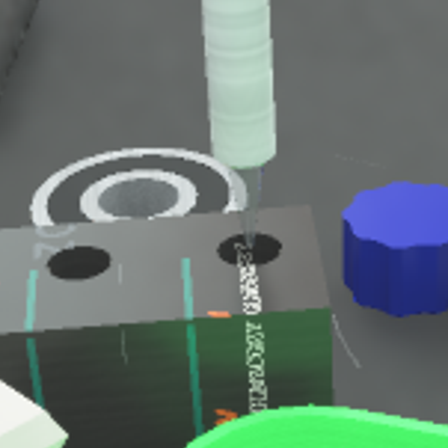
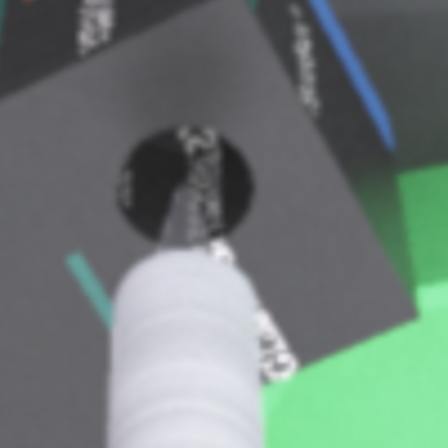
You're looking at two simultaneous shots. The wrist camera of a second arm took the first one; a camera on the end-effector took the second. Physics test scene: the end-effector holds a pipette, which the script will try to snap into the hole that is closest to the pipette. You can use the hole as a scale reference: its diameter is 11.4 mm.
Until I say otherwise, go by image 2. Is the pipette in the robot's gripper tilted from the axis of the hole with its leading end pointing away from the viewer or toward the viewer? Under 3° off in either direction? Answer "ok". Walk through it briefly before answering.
Leading end at (185, 193)
30 mm back along its center line: (185, 399)
If it were straight, that would be at (185, 399)
The difference has a component of 0.0 px away from the viewer
At about 11.81 px/mm, that's 0.0 / 11.81 = 0.0 mm
Its rear end leans asin(0.0 / 30) = 0° that way
So: ok
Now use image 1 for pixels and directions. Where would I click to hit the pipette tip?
(249, 245)
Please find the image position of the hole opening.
(249, 249)
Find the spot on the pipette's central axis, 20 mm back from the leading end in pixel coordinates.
(243, 142)
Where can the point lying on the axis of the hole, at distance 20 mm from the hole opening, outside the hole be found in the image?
(243, 146)
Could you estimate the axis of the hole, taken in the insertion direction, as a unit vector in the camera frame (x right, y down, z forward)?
[0.06, 0.82, 0.56]
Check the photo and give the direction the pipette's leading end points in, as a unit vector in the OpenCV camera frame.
[0.06, 0.82, 0.56]
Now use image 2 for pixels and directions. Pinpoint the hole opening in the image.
(185, 188)
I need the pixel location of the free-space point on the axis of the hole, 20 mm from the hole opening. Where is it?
(185, 318)
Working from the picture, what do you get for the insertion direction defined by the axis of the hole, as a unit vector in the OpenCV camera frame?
[0.00, -0.51, 0.86]
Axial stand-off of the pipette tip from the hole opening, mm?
0.8 mm
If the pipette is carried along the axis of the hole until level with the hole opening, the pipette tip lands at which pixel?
(185, 188)
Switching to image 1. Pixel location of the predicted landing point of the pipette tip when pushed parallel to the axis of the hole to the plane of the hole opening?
(249, 249)
